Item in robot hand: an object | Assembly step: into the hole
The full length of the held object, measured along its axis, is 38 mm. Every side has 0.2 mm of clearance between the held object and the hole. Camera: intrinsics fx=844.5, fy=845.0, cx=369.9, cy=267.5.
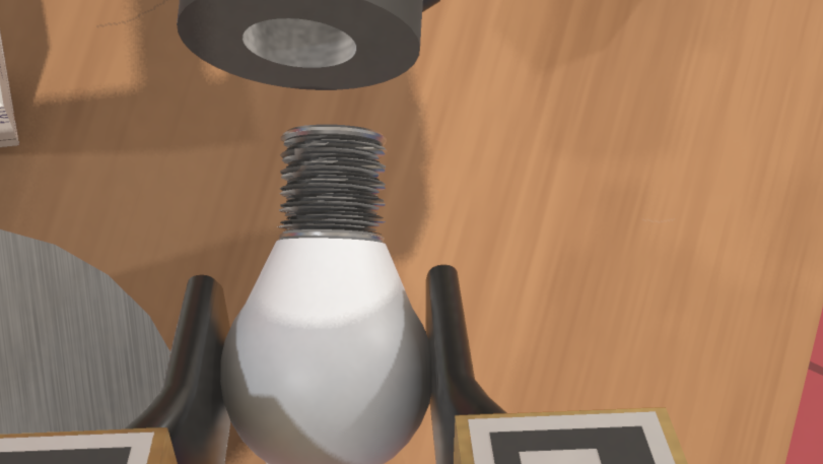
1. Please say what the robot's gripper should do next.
Tilt the object's rear end 3 degrees left and 6 degrees towards the camera, pivoting on its leading end. Shift the object 5 mm left and 3 mm towards the camera. Then push it straight in.
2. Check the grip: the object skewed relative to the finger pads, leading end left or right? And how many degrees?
Right, 4 degrees
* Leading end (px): (334, 135)
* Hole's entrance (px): (299, 44)
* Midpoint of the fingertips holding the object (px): (327, 319)
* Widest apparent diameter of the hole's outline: 114 px
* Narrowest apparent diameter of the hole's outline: 48 px
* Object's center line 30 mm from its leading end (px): (326, 407)
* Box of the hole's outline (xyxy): [242, 18, 356, 67]
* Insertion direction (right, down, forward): [0.06, -0.98, 0.17]
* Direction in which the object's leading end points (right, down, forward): [0.03, -1.00, 0.05]
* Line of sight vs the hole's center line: 66 degrees
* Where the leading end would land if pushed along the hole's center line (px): (339, 58)
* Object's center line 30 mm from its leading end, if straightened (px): (314, 409)
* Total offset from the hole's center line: 5 mm
